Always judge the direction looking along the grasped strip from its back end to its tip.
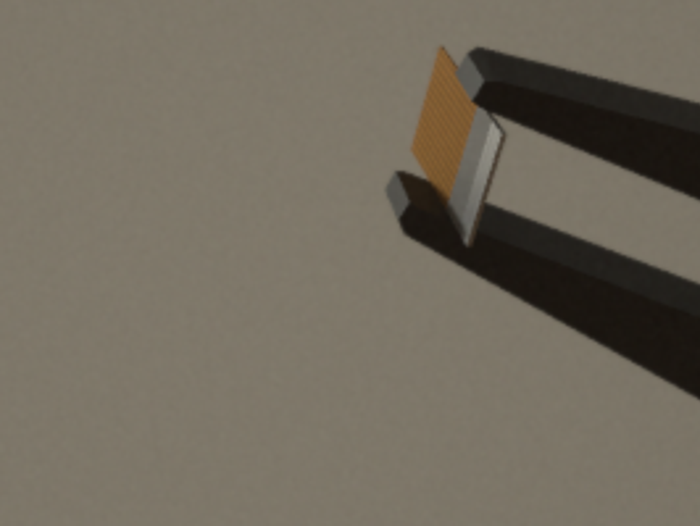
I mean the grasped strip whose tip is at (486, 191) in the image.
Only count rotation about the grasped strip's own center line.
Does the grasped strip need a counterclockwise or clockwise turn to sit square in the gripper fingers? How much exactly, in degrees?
counterclockwise, 16 degrees
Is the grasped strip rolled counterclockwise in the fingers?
no
